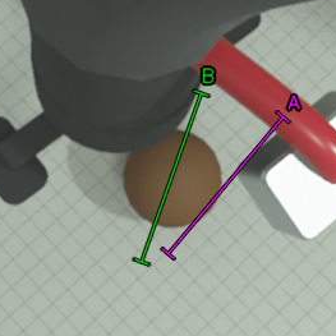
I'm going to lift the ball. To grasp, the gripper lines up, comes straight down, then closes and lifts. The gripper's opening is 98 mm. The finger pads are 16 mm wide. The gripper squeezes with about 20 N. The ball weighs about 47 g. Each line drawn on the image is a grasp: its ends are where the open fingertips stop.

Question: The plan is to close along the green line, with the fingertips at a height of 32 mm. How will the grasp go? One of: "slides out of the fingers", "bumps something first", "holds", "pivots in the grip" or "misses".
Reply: holds
